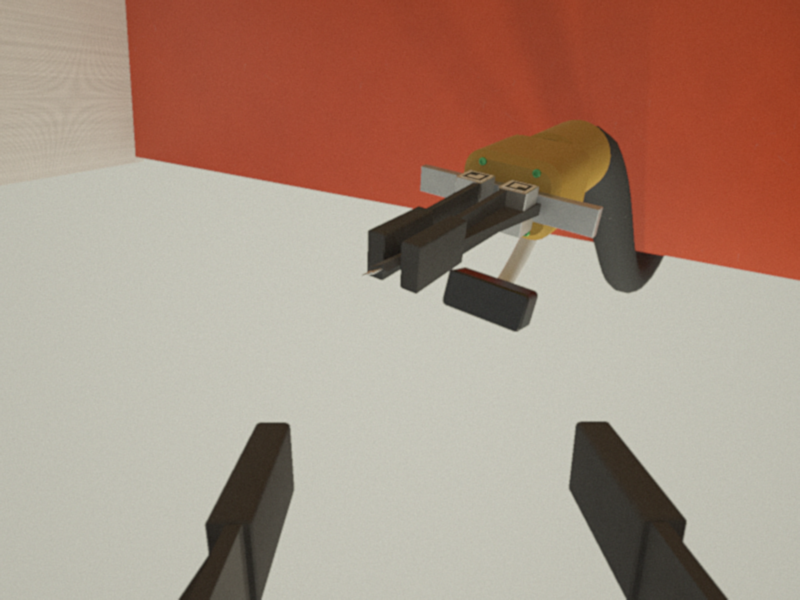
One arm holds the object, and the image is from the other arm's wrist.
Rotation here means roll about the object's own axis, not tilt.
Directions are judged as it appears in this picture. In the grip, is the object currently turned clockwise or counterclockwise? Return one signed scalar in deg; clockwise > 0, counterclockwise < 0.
-28
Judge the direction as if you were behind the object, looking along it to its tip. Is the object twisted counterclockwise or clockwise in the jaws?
clockwise
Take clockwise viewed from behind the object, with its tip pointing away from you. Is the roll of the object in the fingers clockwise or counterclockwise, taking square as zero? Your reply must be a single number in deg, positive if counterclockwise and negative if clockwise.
-28
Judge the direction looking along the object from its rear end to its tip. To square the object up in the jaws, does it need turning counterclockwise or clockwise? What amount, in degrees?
counterclockwise, 28°
